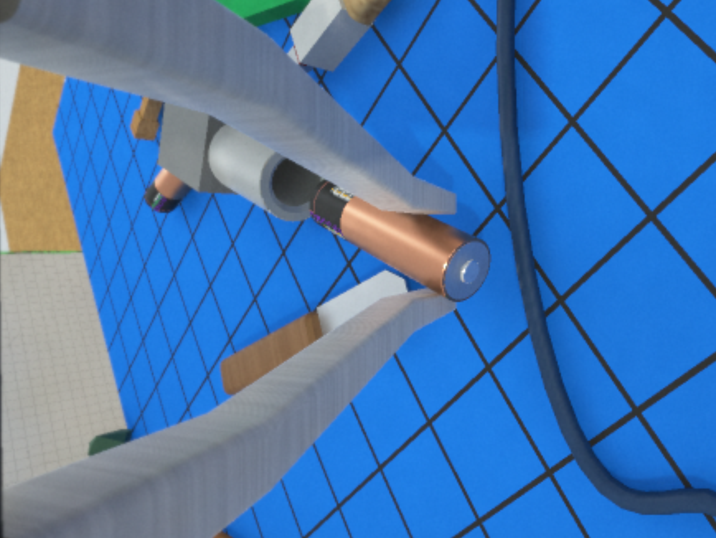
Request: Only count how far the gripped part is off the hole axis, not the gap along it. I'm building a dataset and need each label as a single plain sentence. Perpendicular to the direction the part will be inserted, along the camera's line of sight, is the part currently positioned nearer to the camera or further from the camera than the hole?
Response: It is positioned nearer to the camera.

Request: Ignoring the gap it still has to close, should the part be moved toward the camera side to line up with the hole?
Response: No

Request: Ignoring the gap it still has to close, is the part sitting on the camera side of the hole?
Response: Yes
